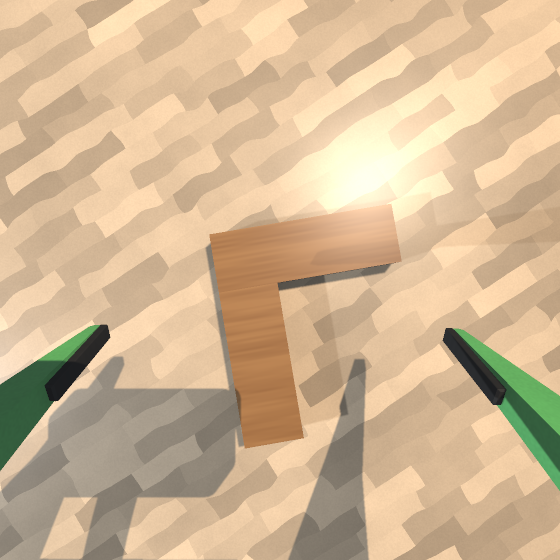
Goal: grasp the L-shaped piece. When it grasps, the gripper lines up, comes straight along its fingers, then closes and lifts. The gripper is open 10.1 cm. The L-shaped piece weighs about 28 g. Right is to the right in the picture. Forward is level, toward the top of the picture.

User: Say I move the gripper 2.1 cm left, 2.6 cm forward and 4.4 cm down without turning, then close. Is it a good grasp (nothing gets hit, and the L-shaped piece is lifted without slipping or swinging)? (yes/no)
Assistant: no
